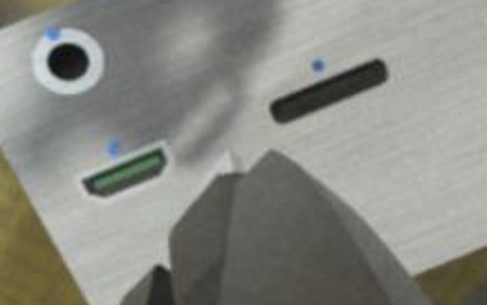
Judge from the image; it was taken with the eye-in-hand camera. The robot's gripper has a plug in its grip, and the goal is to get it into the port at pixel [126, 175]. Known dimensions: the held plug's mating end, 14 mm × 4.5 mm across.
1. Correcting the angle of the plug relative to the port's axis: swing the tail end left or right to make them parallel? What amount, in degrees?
3 degrees left
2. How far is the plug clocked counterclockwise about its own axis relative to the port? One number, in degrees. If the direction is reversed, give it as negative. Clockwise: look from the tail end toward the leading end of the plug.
28
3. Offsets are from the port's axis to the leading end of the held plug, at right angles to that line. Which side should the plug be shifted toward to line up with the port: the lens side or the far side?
the far side
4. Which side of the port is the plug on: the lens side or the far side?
the lens side
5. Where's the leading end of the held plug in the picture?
(211, 187)
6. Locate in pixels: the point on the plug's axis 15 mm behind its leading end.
(220, 239)
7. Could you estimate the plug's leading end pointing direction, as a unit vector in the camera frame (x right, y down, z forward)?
[-0.16, -0.31, 0.94]
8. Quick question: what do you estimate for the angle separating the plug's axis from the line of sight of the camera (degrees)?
30
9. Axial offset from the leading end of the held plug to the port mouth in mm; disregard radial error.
8.3 mm
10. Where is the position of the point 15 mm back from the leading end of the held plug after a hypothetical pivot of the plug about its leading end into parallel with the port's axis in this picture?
(215, 240)
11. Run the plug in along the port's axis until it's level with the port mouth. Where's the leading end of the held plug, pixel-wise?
(209, 162)
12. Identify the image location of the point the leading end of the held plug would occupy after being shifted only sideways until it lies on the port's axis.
(124, 201)
